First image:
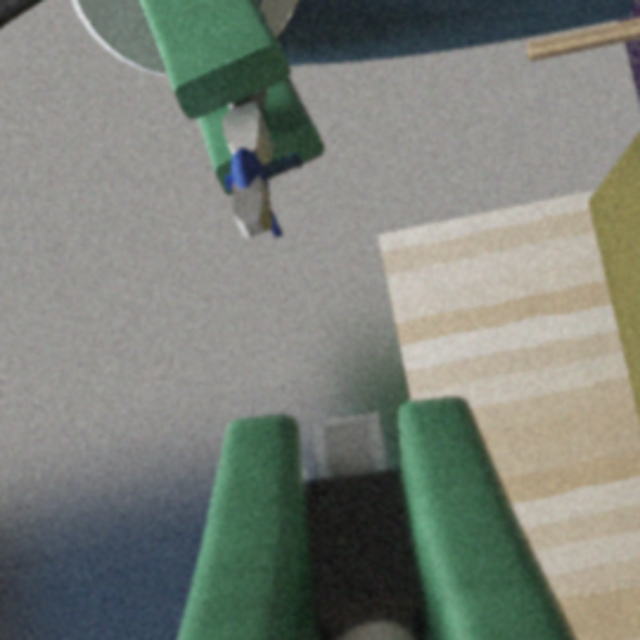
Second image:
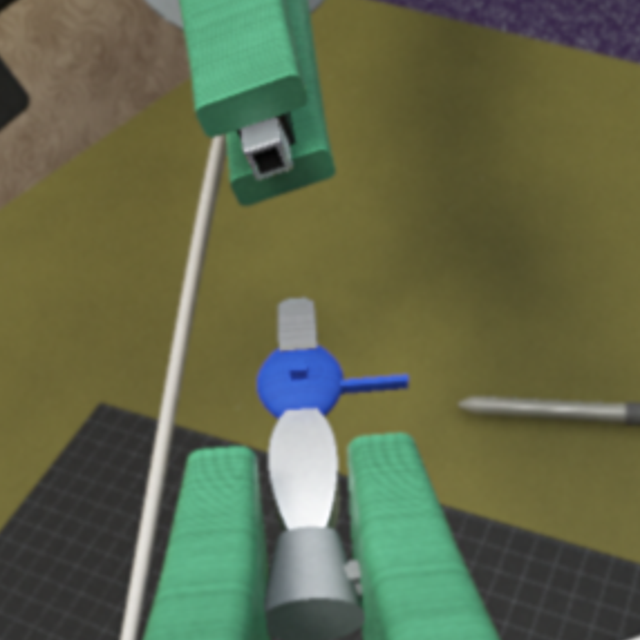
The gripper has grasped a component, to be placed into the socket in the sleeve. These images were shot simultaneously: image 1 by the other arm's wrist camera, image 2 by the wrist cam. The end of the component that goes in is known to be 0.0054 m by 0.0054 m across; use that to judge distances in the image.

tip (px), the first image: (254, 228)
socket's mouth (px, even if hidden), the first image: (347, 439)
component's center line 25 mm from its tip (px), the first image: (249, 157)
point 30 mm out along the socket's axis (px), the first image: (329, 304)
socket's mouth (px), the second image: (268, 160)
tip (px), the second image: (296, 305)
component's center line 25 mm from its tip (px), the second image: (302, 425)
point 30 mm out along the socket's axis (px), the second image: (280, 245)
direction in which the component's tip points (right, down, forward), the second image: [-0.06, -0.65, 0.76]
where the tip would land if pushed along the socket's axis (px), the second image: (266, 110)
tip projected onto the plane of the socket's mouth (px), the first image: (260, 473)
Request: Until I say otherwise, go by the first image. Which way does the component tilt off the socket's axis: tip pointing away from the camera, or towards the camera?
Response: away
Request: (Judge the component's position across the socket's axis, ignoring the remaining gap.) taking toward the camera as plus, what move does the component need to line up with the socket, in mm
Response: +4.3 mm
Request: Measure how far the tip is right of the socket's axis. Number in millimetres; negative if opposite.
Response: -11.2
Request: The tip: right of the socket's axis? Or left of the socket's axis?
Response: left
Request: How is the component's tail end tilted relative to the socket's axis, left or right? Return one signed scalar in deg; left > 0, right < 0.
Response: +0.9
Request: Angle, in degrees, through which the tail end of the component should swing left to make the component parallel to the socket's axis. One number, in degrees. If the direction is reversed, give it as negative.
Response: -0.9
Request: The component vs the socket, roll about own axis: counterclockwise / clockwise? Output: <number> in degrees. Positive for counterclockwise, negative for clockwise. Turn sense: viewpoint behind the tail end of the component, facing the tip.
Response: -14.4
